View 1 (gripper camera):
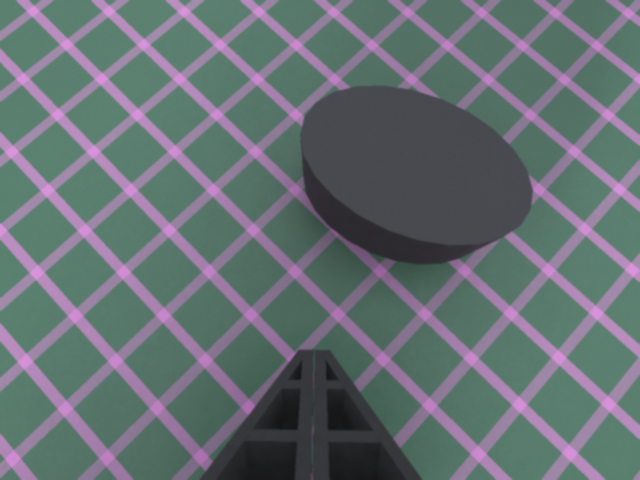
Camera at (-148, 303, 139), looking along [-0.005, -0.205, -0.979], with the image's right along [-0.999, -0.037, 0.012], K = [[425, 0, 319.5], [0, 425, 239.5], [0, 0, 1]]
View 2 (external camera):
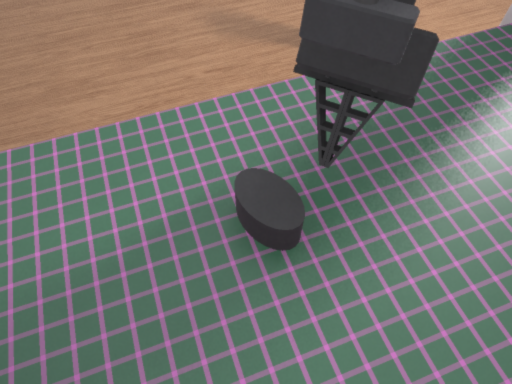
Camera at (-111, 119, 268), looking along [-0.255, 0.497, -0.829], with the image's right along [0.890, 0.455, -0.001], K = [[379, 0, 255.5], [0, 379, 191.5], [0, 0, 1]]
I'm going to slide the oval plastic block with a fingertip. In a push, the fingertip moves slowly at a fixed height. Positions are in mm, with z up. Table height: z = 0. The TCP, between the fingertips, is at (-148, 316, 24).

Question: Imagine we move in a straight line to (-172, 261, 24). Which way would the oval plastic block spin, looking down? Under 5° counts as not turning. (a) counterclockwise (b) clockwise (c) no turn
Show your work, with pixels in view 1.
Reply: The push goes from (313, 377) to (404, 179).
In view 1, it goes mostly up.
The center of mass is at (402, 183). Projected to the push's height, it's at (407, 175).
The push's line passes through the center of mass.
Pushing up, through the center of mass, slides it with almost no turn.
Answer: c

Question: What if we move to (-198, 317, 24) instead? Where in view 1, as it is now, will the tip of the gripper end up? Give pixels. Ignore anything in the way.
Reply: (508, 390)
